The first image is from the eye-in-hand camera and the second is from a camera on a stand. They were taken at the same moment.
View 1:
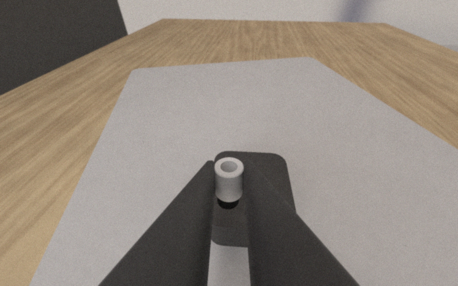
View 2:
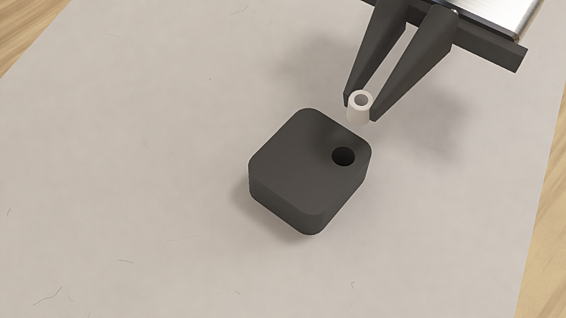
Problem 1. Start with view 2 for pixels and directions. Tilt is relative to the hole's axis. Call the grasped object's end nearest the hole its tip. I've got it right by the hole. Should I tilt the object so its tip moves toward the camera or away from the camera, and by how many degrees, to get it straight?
Tip toward the camera, 5.6°
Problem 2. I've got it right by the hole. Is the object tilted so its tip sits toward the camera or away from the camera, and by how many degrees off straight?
Tip away from the camera, 5.6°
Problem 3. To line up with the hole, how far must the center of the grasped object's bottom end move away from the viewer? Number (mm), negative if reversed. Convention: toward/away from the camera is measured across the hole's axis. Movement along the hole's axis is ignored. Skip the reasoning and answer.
-11.0
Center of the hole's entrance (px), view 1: (228, 199)
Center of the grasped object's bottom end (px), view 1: (229, 190)
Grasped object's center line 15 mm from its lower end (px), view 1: (228, 167)
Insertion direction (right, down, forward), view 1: [0.00, 0.75, 0.66]
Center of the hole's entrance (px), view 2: (343, 156)
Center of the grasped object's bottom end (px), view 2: (358, 115)
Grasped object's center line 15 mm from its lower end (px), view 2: (361, 100)
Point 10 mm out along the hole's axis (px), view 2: (345, 146)
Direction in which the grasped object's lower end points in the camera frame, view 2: [0.03, 0.46, 0.89]
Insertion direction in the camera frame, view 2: [-0.02, 0.53, 0.84]
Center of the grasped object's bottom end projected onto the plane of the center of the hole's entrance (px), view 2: (352, 142)
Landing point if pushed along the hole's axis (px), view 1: (229, 217)
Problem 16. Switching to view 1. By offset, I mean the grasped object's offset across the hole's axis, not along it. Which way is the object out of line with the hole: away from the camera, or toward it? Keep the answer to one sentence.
It is out of line toward the camera.
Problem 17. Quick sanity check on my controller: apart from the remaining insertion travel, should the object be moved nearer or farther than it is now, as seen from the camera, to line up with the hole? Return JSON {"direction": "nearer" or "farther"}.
{"direction": "farther"}
